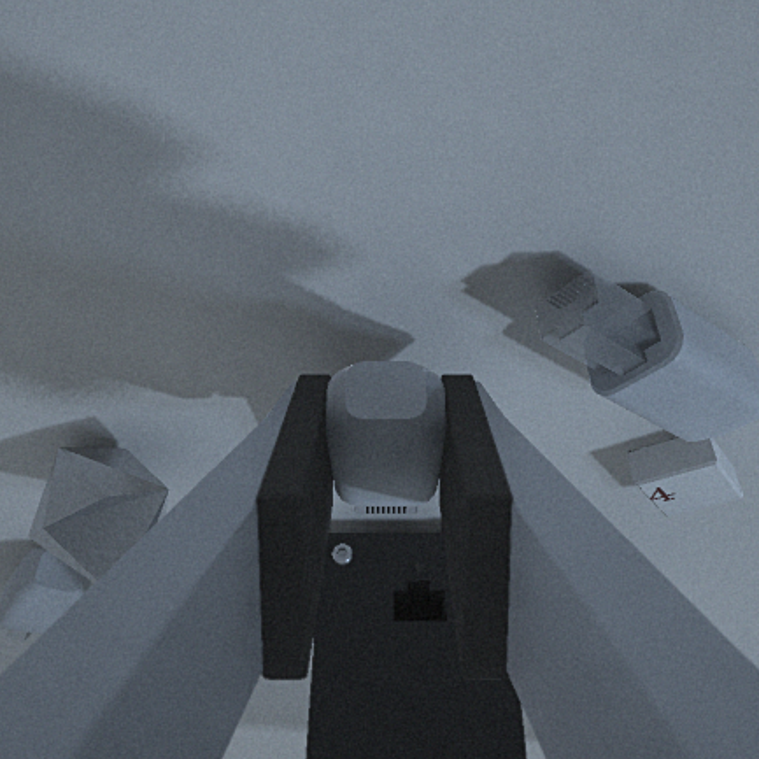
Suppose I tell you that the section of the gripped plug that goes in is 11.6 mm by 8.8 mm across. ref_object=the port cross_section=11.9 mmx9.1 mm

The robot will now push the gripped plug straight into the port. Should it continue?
Not yet. Tilt the gripped plug's rear end 6.4 deg further from the camera, pivoting on its tip. Move the gripped plug 7.8 mm to the right and 5.7 mm nearer to the camera. Then slide it straight in.
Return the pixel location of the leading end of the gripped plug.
[386, 496]
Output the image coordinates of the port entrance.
[419, 605]
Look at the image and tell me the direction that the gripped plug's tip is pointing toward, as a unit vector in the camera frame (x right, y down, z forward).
[0.00, 0.61, 0.80]
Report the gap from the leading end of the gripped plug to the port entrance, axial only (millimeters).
41.2 mm
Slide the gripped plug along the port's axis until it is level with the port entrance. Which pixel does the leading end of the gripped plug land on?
[386, 578]
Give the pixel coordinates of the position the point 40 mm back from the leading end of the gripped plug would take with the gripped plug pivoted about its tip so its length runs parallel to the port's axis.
[385, 377]
